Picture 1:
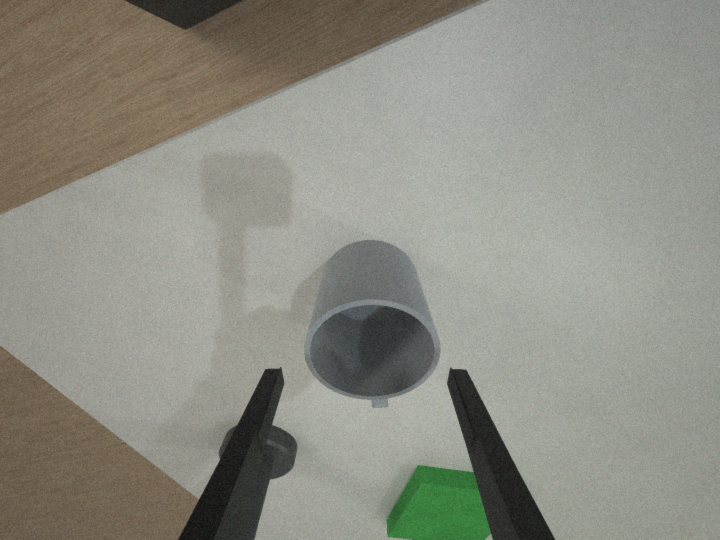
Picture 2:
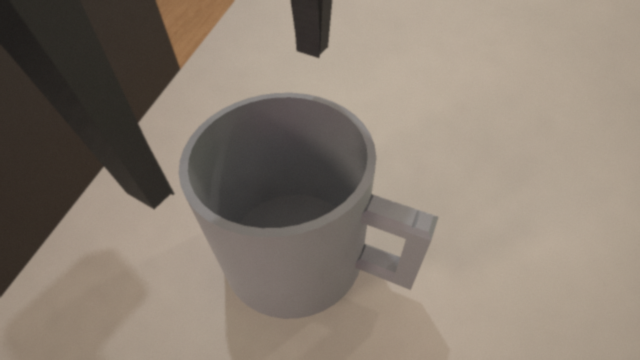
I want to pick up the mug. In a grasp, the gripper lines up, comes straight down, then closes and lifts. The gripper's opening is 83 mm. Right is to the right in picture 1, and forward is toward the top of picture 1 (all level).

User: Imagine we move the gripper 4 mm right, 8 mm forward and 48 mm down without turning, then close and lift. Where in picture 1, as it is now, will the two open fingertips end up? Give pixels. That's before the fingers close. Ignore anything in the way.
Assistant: (307, 306) and (437, 305)

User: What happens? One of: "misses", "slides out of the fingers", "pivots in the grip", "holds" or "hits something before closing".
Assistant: holds

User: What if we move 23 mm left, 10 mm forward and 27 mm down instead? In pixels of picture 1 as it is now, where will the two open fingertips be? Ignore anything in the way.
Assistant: (253, 324) and (397, 324)

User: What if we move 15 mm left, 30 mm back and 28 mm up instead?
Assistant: (243, 468) and (421, 469)

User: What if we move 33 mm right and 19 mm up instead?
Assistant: (347, 411) and (536, 412)

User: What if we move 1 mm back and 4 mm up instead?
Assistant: (281, 382) and (449, 383)
